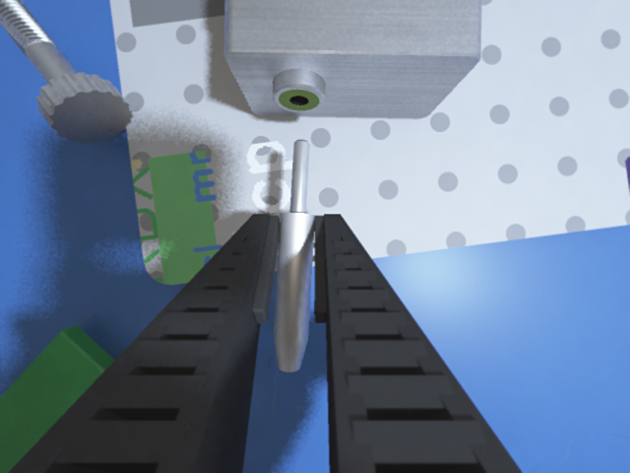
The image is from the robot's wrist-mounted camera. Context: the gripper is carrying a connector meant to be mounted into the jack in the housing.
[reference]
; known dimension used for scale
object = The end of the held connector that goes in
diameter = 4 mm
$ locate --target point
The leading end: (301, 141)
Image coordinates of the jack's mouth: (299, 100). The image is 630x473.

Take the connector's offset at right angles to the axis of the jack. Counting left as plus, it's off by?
-0.9 mm
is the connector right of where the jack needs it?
yes
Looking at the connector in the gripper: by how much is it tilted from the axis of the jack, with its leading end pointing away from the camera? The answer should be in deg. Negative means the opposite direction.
0
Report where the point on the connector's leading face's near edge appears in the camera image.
(302, 139)
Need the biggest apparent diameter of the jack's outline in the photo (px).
19 px
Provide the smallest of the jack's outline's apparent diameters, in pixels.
10 px
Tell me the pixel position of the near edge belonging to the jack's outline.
(299, 95)
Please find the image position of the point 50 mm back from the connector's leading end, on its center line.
(290, 344)
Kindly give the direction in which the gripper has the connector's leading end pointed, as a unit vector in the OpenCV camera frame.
[0.06, -1.00, 0.00]
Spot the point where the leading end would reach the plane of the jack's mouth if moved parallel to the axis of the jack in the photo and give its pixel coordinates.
(302, 100)
